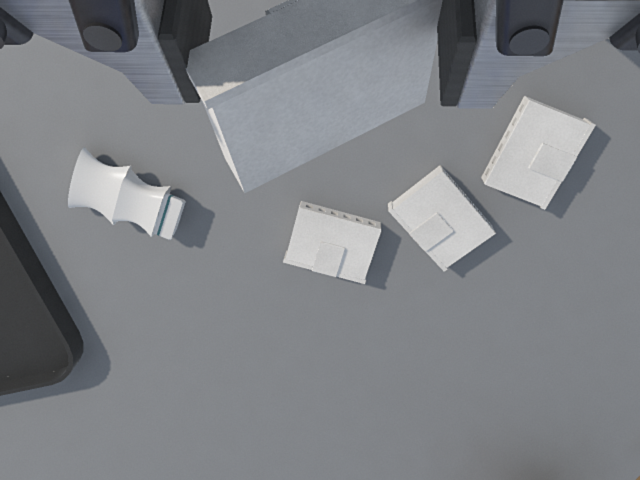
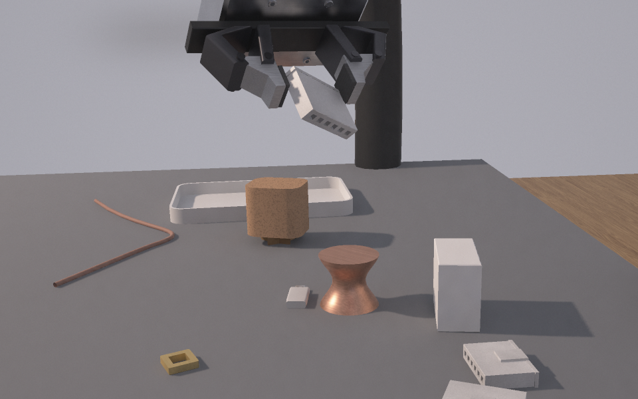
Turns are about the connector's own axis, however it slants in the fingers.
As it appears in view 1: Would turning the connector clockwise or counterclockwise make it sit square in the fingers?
clockwise
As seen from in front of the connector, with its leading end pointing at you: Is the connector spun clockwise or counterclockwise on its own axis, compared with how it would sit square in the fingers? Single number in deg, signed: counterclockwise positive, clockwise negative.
-31.2
